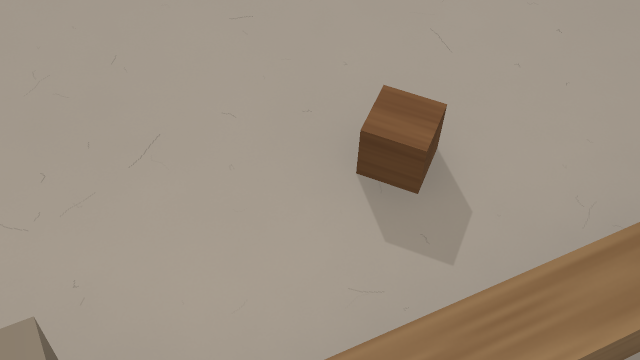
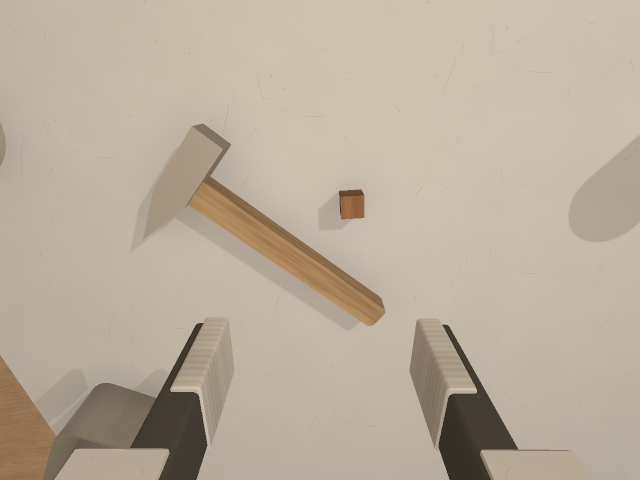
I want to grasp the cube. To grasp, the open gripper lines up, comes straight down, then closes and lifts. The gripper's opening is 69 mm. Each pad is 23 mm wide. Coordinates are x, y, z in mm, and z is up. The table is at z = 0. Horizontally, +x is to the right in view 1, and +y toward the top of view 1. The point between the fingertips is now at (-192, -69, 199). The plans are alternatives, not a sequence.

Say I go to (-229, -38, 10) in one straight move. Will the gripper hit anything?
No.

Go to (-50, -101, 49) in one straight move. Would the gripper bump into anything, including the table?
No.

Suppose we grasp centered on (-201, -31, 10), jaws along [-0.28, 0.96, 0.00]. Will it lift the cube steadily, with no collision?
No

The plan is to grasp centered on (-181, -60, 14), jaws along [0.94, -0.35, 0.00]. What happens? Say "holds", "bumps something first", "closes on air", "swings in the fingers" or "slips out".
holds

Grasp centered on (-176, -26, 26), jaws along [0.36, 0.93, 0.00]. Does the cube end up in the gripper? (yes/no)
no

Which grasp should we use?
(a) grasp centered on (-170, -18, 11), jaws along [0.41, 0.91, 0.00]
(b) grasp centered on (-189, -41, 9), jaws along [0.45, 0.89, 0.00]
(b)

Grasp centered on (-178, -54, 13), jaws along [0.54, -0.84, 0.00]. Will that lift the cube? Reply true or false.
true

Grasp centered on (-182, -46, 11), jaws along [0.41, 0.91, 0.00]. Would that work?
Yes.

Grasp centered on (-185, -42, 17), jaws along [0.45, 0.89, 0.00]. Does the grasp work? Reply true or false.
true

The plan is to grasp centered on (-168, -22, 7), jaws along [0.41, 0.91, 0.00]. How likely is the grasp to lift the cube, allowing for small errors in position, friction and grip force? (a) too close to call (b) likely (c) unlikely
a

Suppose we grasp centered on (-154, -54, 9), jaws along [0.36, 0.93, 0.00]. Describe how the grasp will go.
The fingers miss it, and close on air.

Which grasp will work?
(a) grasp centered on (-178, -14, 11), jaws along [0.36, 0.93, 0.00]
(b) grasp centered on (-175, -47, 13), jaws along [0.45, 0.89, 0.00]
(b)
